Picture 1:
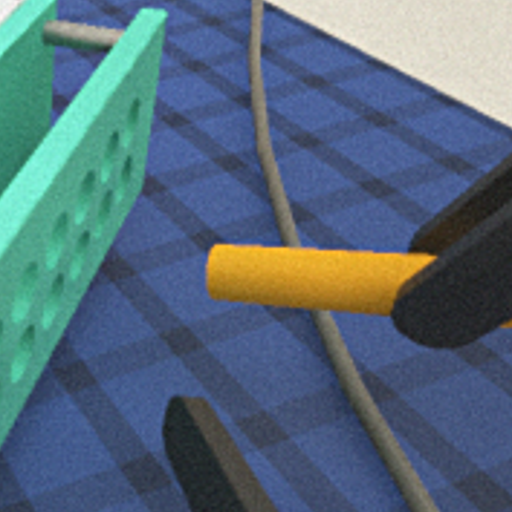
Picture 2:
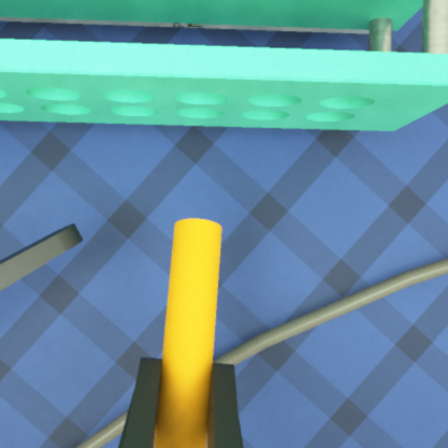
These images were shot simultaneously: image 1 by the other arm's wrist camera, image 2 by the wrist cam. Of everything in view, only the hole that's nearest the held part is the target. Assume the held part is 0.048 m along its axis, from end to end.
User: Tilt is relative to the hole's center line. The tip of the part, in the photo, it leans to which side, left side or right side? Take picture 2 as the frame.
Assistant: right
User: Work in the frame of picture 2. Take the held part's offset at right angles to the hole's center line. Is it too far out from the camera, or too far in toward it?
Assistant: Too far in toward the camera, 4.5 mm.
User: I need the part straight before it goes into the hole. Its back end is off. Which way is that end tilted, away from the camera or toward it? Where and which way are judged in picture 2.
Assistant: Toward the camera.
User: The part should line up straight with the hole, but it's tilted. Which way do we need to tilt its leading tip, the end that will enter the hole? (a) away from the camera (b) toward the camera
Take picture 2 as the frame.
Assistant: b
